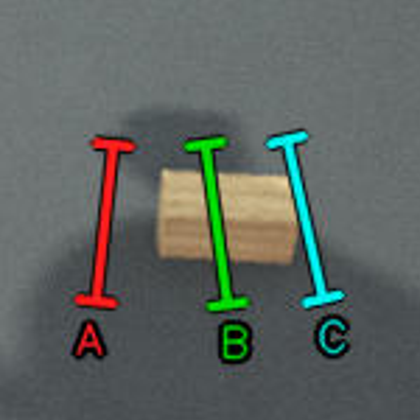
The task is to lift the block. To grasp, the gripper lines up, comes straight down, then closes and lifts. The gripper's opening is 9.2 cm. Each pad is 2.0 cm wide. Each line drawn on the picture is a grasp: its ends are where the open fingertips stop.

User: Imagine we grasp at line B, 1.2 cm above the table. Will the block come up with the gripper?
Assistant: Yes
